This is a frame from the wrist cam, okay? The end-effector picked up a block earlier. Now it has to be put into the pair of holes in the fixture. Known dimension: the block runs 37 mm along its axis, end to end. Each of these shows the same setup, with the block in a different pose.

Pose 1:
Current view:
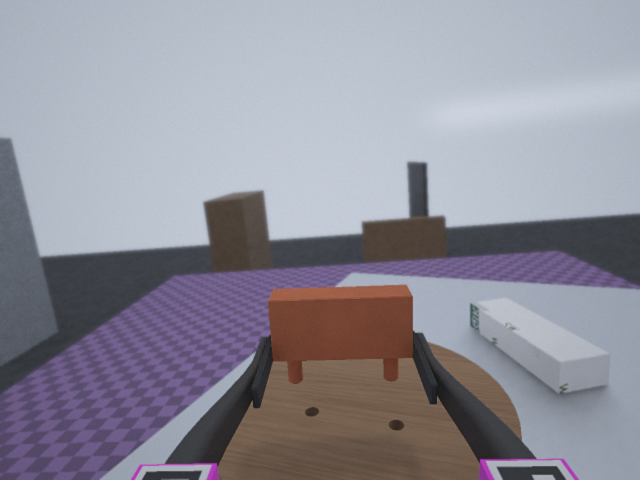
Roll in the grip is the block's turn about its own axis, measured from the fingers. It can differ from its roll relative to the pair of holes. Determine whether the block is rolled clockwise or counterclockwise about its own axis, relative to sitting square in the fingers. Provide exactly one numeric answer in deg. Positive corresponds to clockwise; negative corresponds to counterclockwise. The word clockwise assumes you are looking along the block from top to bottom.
0.0
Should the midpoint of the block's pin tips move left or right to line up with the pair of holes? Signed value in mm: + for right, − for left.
2.5
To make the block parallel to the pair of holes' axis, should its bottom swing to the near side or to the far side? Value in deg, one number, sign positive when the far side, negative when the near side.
-2.2
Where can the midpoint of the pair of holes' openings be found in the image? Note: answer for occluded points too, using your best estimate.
(352, 418)

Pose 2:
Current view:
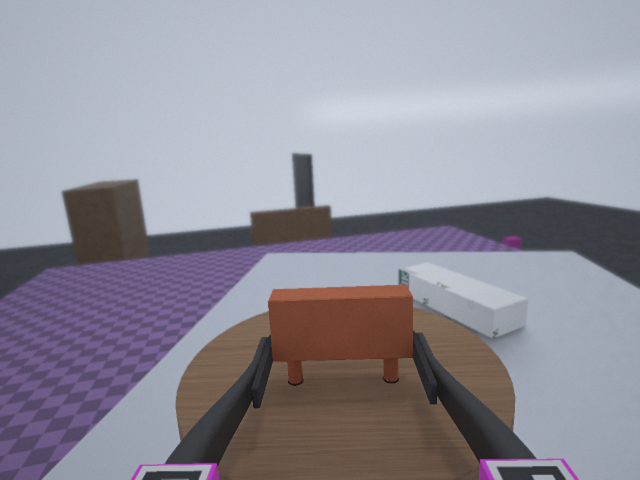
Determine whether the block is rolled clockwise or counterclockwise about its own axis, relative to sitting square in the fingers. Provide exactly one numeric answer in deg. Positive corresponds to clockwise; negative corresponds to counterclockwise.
0.0
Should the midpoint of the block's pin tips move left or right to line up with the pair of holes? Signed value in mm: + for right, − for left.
0.0
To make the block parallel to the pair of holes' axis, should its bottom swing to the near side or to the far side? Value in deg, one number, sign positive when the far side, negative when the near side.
0.0
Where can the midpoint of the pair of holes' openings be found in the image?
(343, 379)

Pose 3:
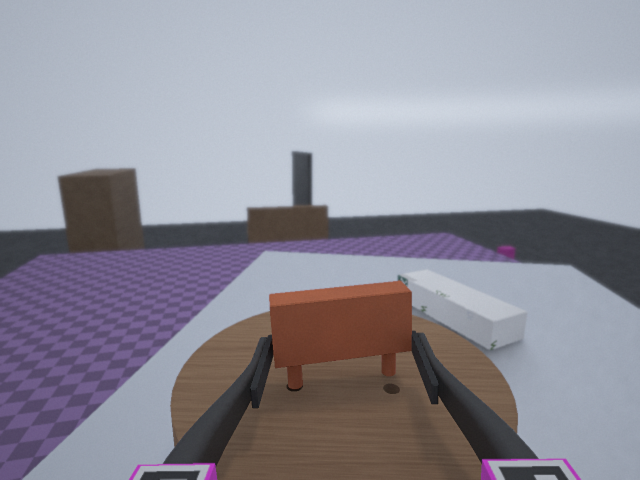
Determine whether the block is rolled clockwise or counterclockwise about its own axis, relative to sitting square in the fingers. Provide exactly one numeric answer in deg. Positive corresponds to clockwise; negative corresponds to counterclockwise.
-10.3
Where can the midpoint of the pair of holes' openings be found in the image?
(342, 387)

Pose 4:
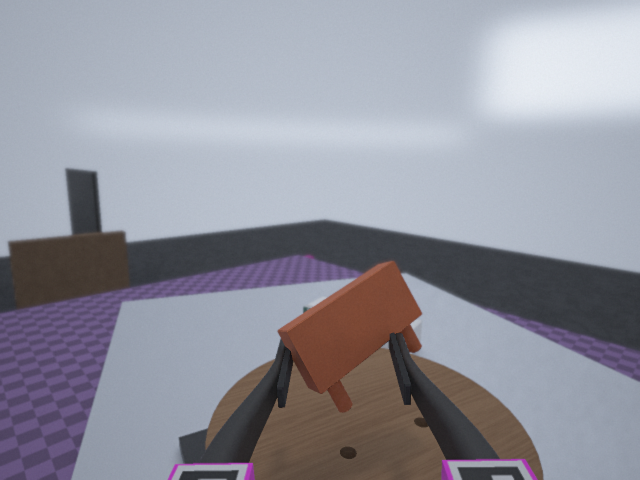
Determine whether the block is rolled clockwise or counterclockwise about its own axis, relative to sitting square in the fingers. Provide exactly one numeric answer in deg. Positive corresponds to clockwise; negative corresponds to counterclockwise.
-29.3
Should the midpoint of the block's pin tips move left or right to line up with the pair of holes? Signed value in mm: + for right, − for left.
3.0
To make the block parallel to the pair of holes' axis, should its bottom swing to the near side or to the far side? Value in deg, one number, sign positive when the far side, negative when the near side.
2.7
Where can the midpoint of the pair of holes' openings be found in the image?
(387, 436)

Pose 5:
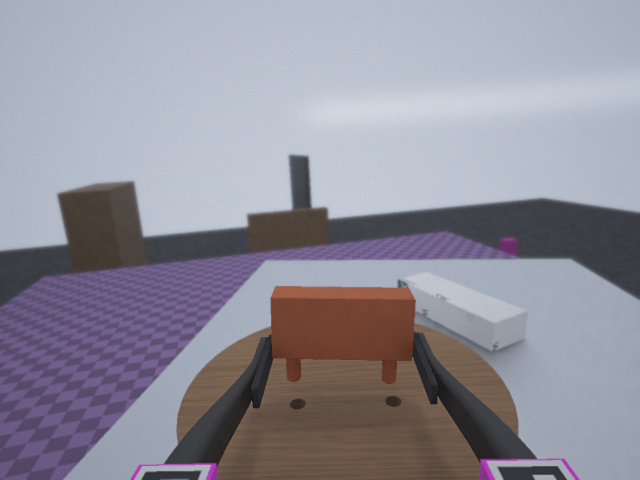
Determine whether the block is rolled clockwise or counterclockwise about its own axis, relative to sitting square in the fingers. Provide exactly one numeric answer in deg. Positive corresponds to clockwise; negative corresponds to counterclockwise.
0.0
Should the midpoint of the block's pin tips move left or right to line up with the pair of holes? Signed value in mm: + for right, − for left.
1.3
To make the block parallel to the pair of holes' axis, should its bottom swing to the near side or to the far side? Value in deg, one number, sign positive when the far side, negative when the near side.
0.2
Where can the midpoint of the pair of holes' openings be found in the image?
(345, 402)

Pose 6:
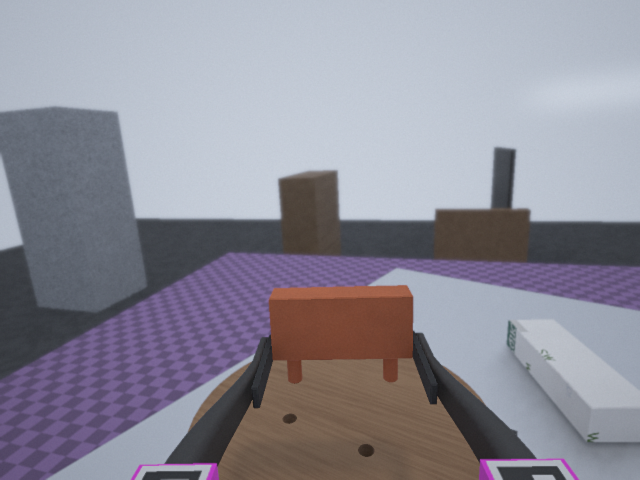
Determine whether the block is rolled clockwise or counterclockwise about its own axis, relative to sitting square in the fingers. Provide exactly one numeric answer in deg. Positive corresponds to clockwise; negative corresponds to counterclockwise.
0.0
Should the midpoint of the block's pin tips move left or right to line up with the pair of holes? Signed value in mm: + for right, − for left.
-8.0
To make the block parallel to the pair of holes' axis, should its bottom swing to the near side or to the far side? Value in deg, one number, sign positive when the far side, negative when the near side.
1.0
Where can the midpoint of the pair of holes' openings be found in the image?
(325, 433)
